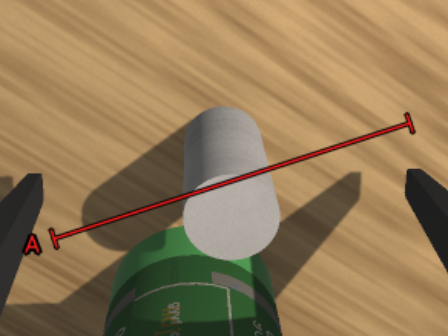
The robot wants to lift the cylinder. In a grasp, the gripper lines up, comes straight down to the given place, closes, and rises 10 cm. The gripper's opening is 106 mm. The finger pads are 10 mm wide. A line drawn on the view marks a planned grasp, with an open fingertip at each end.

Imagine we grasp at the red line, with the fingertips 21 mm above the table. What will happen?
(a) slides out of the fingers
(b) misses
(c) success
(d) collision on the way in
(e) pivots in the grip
c
